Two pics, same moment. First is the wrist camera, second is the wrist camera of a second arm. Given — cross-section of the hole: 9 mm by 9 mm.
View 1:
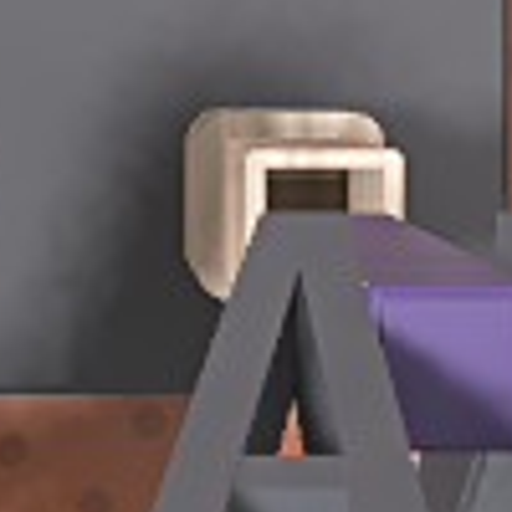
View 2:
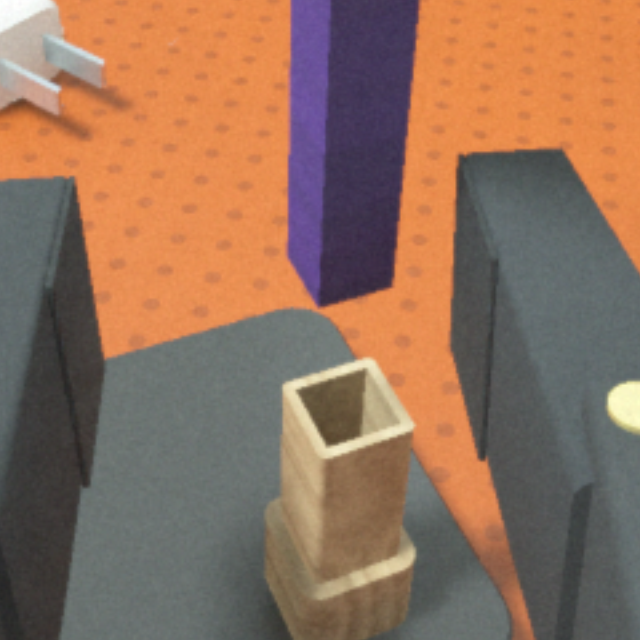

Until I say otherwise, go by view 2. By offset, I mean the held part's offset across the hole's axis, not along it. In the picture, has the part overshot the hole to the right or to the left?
It has overshot to the left.
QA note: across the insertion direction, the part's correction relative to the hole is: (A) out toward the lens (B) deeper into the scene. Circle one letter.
B
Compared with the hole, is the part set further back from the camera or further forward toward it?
Further forward
